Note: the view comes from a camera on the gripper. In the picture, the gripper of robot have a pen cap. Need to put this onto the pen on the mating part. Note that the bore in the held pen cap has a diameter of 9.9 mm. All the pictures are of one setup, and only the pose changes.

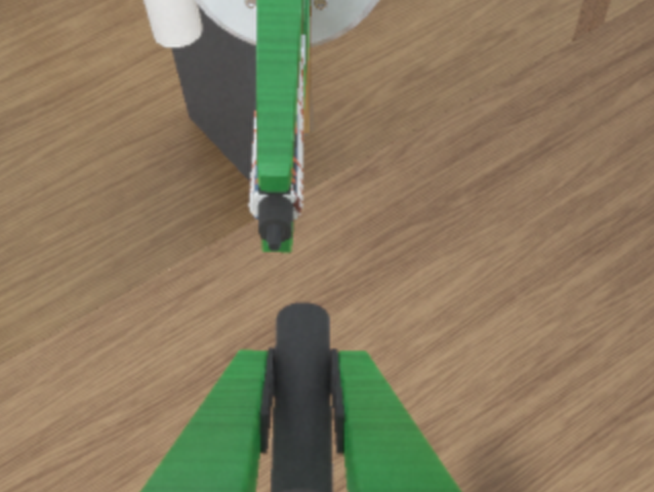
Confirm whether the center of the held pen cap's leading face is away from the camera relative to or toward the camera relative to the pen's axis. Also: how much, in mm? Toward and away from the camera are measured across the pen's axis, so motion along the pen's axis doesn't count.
Away, 6.8 mm
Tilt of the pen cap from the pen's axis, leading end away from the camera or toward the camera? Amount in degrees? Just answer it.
Toward, 0.2 degrees

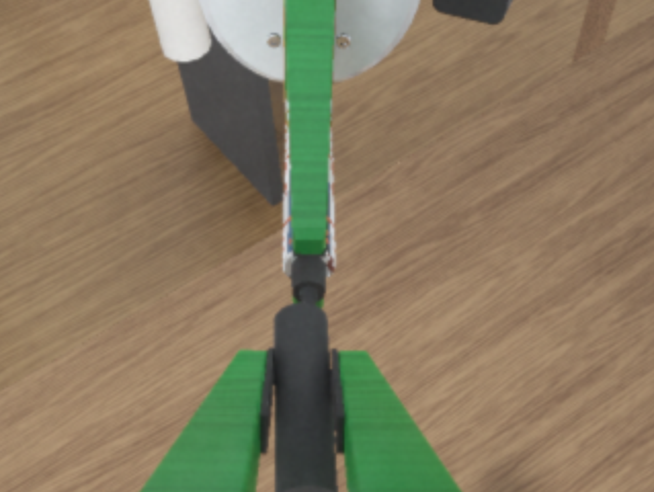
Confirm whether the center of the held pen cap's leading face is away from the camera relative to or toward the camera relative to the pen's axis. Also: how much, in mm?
Toward, 0.1 mm
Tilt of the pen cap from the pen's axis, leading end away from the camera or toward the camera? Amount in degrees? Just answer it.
Away, 1.5 degrees

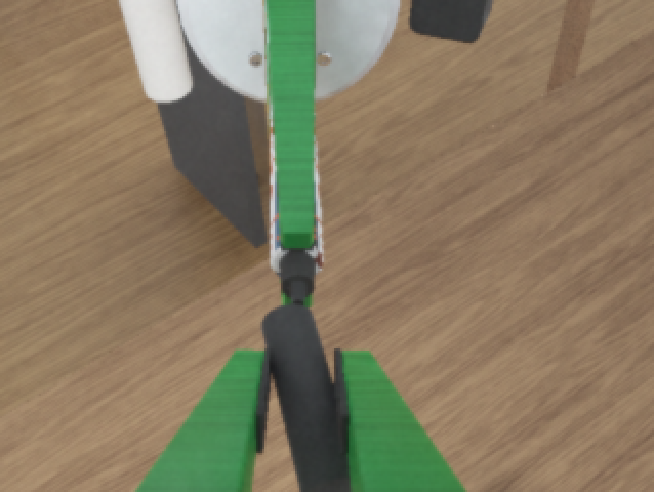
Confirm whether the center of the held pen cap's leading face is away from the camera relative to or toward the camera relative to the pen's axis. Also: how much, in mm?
Away, 1.9 mm
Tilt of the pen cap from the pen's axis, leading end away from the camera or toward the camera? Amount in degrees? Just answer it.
Toward, 0.3 degrees

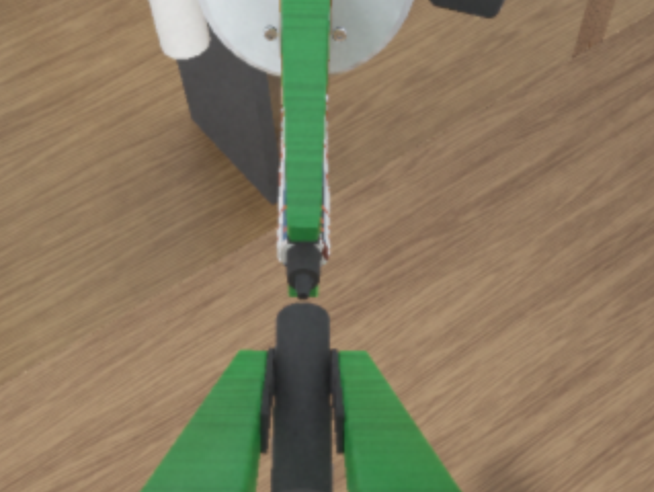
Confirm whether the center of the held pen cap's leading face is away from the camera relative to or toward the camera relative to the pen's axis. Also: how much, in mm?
0.0 mm
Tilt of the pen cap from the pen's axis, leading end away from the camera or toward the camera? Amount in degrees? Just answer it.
0.0 degrees

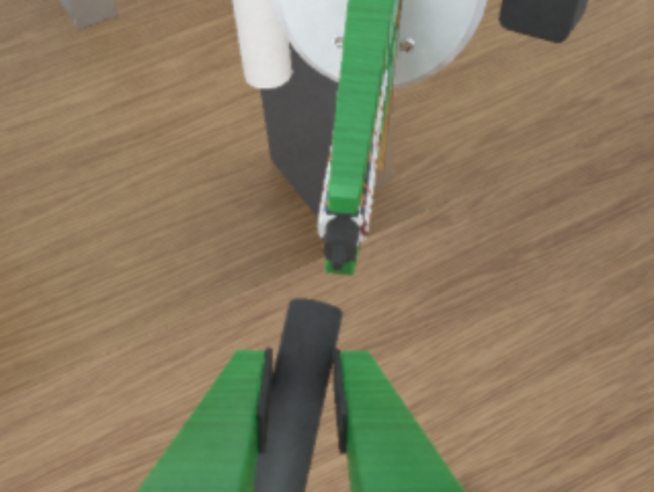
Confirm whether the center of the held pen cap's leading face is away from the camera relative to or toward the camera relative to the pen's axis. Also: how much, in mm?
Toward, 2.7 mm
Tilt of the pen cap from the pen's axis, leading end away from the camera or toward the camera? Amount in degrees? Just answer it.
Toward, 29.9 degrees

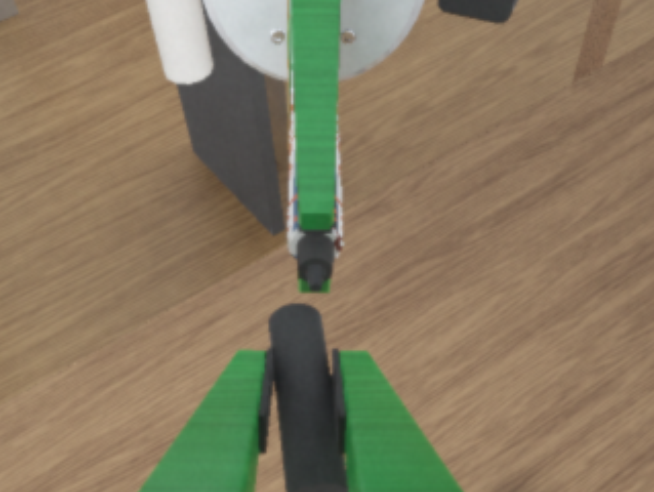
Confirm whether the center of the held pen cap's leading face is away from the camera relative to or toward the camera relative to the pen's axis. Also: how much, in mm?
Away, 9.3 mm
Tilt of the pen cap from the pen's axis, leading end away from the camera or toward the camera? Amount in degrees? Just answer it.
Toward, 0.2 degrees

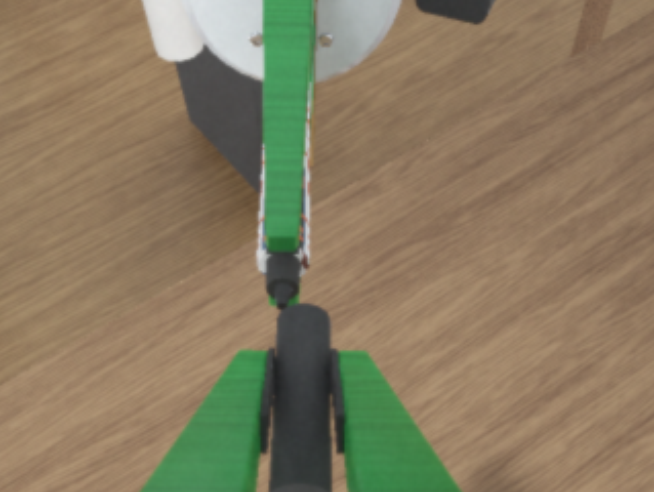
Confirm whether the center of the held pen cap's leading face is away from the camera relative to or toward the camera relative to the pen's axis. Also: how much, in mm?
Toward, 0.6 mm
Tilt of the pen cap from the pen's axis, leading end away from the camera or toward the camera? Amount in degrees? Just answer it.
Away, 2.6 degrees

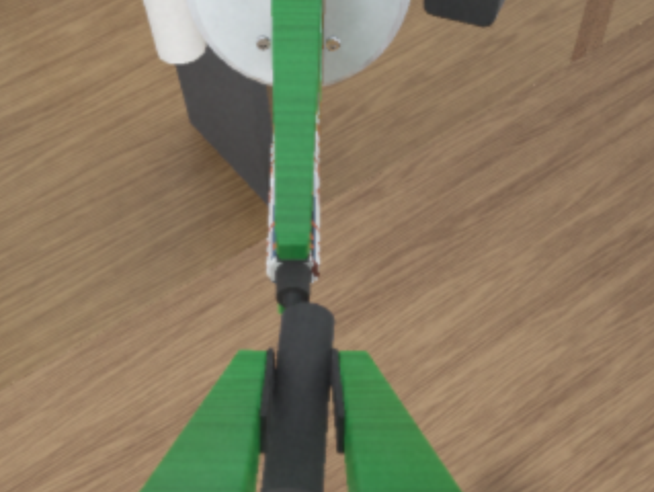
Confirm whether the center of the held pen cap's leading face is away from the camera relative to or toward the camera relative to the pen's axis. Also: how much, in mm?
Away, 0.4 mm
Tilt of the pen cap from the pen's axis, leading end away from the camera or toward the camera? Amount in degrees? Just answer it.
0.0 degrees
